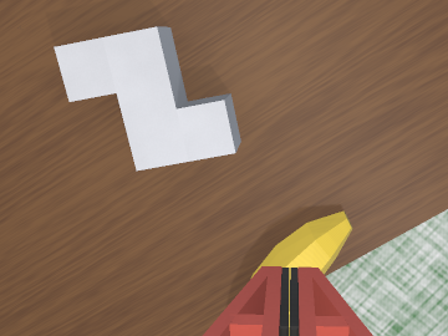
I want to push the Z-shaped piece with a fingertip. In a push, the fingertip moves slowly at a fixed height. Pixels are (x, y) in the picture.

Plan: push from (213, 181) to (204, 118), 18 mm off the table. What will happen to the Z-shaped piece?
It slides, and turns counterclockwise by about 20° (seen from above).
